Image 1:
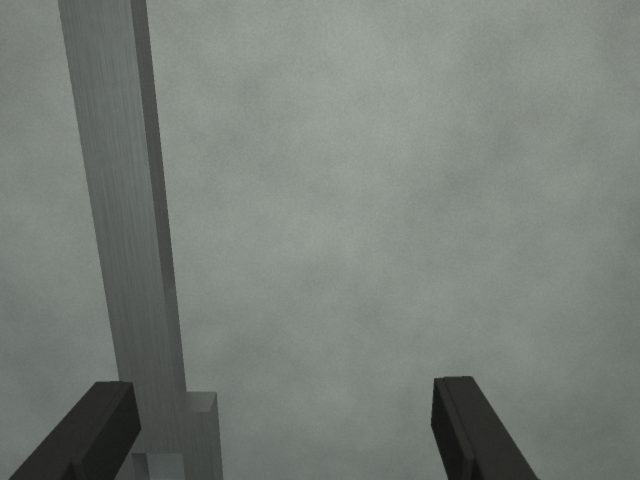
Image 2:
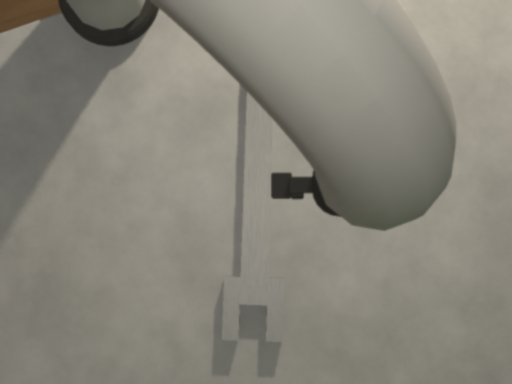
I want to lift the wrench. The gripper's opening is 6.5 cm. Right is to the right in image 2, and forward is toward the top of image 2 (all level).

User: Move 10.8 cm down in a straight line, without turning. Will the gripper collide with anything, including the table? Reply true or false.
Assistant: true
